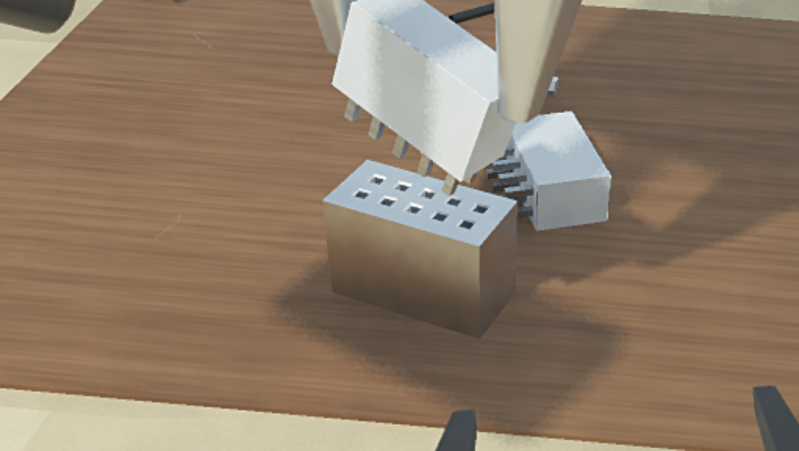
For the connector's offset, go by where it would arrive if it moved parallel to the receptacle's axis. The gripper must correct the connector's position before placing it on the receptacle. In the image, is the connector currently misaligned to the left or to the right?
To the left

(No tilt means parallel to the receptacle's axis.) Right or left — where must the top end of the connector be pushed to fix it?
It must be pushed to the left.

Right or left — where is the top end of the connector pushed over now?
It is pushed over to the right.

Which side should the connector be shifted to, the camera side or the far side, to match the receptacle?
The far side, 15 mm.

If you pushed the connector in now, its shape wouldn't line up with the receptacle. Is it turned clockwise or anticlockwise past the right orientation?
It's turned clockwise past it.

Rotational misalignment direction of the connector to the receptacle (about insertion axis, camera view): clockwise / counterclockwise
clockwise

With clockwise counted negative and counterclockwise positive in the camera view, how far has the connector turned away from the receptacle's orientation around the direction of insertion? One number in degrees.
-10.6°

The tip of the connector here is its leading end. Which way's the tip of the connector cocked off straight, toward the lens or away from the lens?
Away
